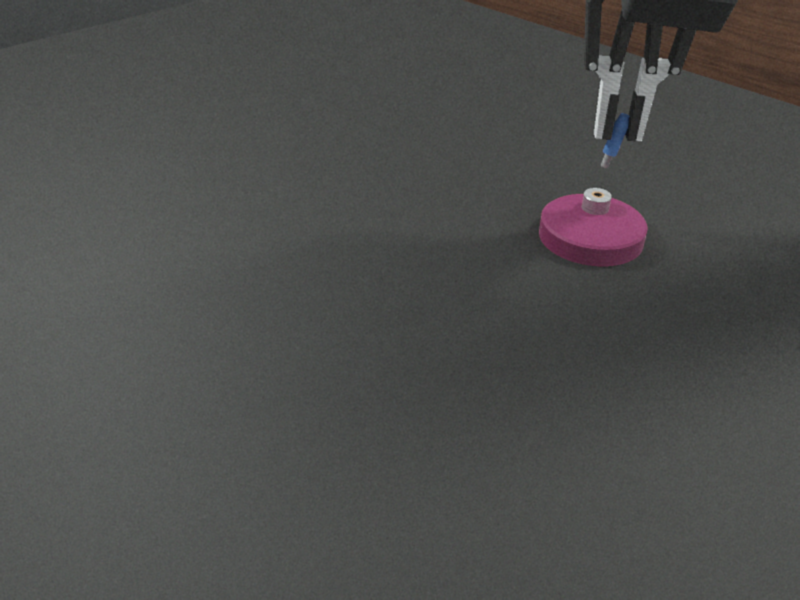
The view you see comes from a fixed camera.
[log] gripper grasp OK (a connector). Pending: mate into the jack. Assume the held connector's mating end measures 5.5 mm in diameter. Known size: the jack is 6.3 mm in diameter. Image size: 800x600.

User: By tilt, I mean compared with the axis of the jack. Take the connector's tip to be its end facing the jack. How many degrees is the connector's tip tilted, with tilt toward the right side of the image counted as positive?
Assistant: -10°
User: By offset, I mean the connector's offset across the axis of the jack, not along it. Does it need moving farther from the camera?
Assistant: No.
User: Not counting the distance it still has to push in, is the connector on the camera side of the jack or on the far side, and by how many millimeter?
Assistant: On the far side, 3.6 mm.
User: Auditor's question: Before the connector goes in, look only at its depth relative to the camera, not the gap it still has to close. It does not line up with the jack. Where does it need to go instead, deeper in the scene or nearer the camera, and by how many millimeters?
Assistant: Nearer the camera, 3.6 mm
